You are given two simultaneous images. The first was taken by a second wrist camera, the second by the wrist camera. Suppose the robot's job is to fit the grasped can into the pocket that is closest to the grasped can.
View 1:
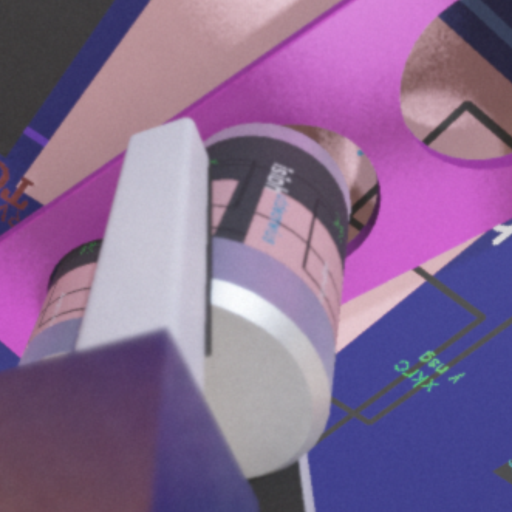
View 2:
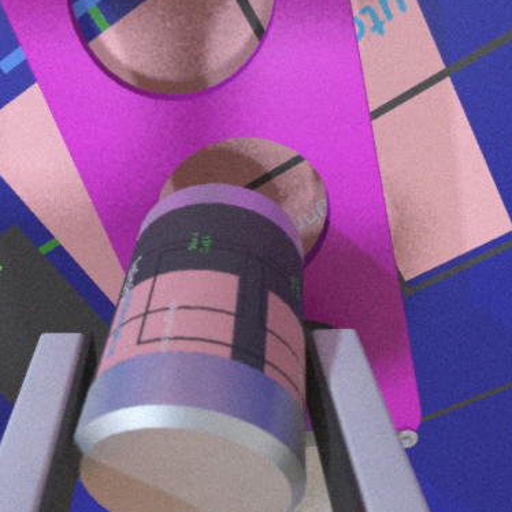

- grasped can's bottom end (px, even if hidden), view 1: [264, 199]
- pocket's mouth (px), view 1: [291, 204]
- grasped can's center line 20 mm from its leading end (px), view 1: [246, 249]
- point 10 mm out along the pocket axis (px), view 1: [294, 230]
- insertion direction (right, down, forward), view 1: [0.05, -0.50, 0.86]
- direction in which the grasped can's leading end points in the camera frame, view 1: [0.24, -0.45, 0.86]
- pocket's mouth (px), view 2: [242, 221]
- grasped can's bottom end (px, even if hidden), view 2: [220, 248]
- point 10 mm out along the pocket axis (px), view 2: [245, 243]
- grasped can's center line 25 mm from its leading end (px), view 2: [207, 331]
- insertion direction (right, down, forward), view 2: [0.03, -0.54, 0.84]
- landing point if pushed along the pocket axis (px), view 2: [219, 240]
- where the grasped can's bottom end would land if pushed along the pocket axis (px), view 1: [263, 192]

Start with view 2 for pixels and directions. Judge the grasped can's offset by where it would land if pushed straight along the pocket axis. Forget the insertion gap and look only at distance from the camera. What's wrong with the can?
Too far from the camera.

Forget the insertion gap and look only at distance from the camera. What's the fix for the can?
Move it toward the camera.

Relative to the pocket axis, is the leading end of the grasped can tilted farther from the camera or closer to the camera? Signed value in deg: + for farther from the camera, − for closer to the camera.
-9

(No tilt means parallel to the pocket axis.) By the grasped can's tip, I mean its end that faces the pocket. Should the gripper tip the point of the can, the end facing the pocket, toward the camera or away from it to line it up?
Away from it

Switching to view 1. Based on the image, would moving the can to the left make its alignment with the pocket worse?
Yes
